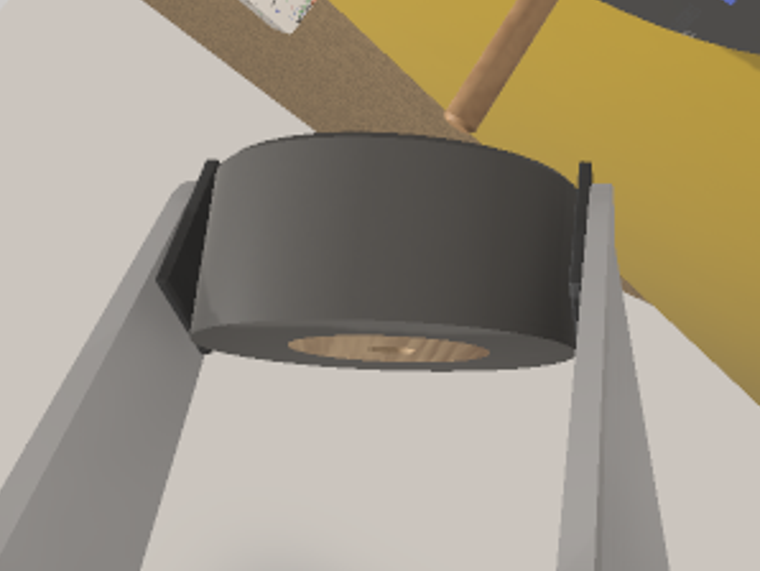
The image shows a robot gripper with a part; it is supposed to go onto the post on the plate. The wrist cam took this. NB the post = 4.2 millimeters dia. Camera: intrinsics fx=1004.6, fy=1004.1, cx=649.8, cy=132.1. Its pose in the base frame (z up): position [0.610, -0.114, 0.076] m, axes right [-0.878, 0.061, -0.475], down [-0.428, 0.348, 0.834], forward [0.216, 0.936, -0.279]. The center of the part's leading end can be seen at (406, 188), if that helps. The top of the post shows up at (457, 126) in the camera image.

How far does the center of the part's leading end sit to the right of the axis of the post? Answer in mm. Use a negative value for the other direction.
-1.1
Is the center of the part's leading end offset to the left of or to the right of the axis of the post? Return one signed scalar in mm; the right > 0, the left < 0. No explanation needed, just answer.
-1.1
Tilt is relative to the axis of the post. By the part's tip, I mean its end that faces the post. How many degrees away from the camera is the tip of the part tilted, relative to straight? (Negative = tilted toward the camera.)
11.2°
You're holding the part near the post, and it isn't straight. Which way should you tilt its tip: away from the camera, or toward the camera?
toward
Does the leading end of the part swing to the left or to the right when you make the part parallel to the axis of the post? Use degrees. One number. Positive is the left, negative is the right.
-25.7
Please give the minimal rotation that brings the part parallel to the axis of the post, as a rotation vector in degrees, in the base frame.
[1, 28, 0]
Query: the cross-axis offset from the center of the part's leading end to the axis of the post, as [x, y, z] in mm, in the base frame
[-1.1, 0.0, 0.0]
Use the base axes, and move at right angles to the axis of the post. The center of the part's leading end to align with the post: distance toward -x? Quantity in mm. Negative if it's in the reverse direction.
1.1
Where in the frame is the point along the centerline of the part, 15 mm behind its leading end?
(394, 320)
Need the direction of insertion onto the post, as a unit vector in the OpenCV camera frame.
[0.48, -0.83, 0.28]
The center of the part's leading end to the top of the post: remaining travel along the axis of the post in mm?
9.2 mm
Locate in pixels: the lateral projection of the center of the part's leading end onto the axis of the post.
(414, 193)
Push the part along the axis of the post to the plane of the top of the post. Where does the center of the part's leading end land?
(449, 122)
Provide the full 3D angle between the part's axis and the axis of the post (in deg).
27.9°
